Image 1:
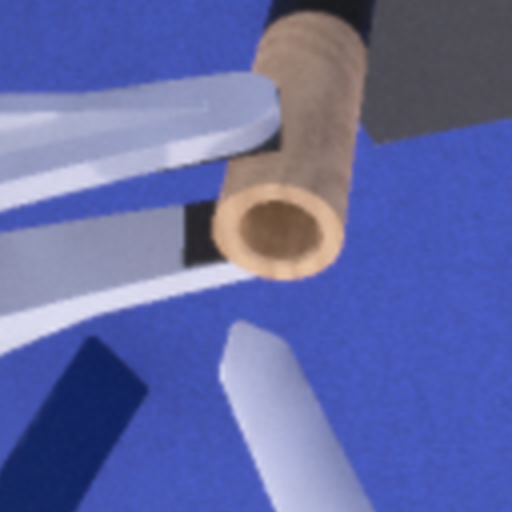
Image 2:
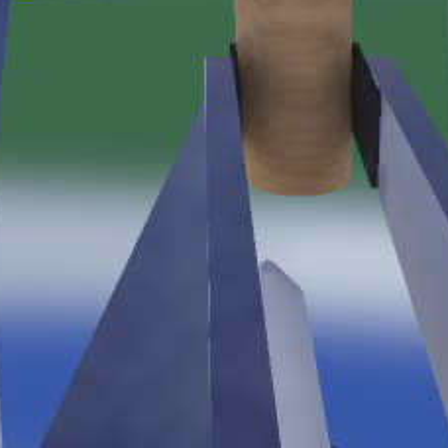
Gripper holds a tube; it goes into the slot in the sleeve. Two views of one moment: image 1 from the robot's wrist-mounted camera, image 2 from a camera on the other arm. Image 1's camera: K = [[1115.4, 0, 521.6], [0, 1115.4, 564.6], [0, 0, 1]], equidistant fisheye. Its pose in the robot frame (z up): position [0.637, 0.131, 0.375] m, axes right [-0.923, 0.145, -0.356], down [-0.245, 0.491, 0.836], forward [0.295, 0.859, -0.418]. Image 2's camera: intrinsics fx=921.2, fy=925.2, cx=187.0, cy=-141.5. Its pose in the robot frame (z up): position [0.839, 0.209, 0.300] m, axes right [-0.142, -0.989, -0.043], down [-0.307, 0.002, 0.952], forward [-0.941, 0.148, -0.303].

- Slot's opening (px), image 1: (277, 234)
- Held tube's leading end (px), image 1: (239, 328)
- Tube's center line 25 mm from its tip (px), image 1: (305, 470)
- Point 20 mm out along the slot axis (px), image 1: (256, 364)
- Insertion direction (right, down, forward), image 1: [-0.02, -0.87, 0.50]
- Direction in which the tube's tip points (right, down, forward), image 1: [-0.43, -0.69, 0.58]
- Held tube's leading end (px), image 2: (267, 266)
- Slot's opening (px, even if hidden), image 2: (293, 171)
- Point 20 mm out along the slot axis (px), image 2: (294, 315)
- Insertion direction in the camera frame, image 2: [-0.01, -1.00, -0.08]
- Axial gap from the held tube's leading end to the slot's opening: 11 mm
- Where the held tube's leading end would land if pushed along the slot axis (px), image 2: (266, 183)
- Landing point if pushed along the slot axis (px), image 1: (252, 259)
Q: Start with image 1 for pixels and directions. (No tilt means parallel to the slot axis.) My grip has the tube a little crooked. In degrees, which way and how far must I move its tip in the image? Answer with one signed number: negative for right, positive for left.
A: -20°
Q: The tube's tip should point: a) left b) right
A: b
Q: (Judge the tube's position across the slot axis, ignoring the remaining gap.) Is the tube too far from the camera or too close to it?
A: Too far from the camera, by 5 mm.
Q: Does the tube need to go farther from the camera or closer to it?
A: Closer to the camera, by 5 mm.
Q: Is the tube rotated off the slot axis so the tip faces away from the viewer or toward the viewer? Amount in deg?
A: Away, 17 degrees
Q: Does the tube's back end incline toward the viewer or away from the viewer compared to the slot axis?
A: Toward
